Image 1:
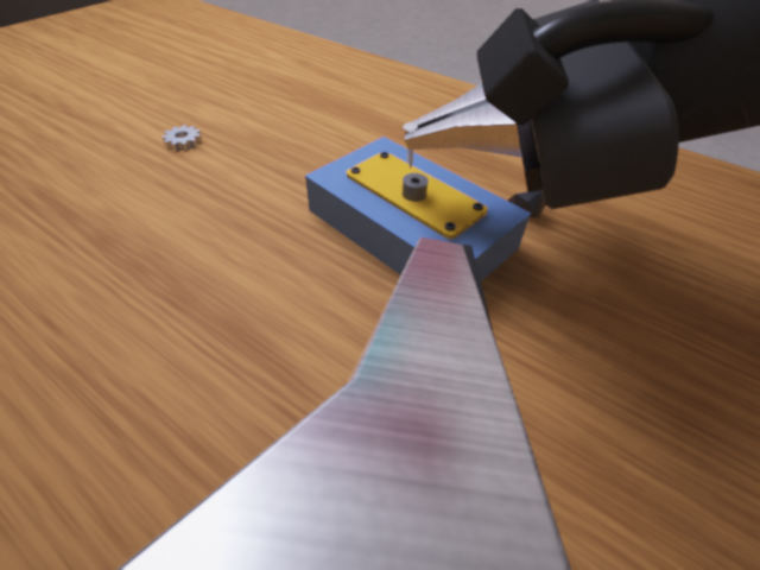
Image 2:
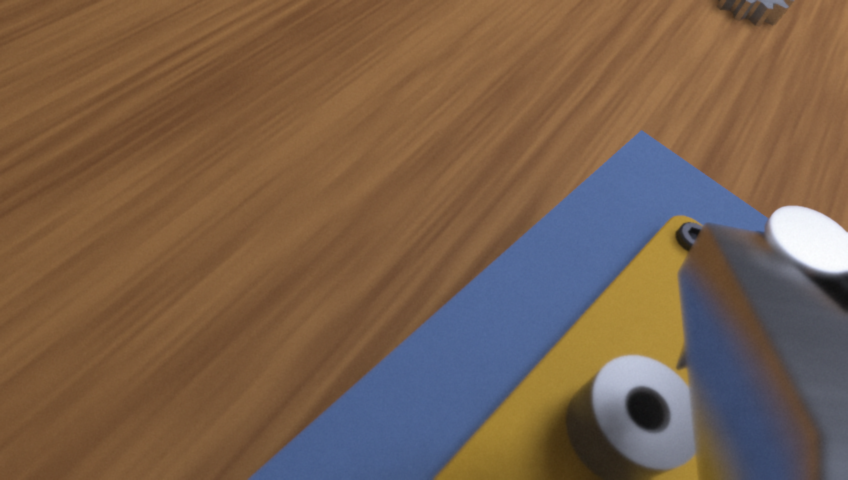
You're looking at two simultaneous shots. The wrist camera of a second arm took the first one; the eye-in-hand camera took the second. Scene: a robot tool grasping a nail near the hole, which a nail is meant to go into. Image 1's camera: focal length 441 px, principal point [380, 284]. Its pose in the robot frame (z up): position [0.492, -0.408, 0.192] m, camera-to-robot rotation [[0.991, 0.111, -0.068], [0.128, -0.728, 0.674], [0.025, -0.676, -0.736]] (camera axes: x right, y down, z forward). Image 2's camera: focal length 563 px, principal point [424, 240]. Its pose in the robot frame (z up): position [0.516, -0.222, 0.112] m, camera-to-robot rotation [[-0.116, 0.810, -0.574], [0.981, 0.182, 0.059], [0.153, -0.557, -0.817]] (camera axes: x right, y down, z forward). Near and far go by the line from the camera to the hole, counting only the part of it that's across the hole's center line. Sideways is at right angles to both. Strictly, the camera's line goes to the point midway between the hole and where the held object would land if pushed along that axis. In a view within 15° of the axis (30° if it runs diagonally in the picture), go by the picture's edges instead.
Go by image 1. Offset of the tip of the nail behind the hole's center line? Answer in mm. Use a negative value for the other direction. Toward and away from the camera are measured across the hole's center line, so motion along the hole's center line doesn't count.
1
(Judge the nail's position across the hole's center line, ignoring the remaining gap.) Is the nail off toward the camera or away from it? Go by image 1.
away
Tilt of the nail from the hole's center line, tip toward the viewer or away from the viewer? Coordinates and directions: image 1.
Away
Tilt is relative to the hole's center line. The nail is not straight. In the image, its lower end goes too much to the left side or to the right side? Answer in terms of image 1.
right
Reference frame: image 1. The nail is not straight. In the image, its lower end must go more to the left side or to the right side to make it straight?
left
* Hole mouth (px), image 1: [415, 180]
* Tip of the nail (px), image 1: [410, 168]
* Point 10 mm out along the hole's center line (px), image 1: [417, 165]
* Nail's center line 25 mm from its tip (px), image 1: [410, 129]
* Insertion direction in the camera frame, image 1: [-0.03, 0.68, 0.74]
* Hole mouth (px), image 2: [647, 409]
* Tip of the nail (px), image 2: [678, 367]
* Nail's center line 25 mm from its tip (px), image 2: [801, 249]
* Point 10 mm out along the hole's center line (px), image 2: [687, 383]
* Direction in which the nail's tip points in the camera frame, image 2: [-0.12, 0.62, 0.77]
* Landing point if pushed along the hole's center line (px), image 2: [653, 385]
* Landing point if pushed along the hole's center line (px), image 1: [409, 178]
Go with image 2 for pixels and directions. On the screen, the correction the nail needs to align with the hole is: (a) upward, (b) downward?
(b) downward
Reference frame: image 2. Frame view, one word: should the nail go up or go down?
down
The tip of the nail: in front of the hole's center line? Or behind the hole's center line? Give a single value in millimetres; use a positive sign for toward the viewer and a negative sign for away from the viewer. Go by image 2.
-3
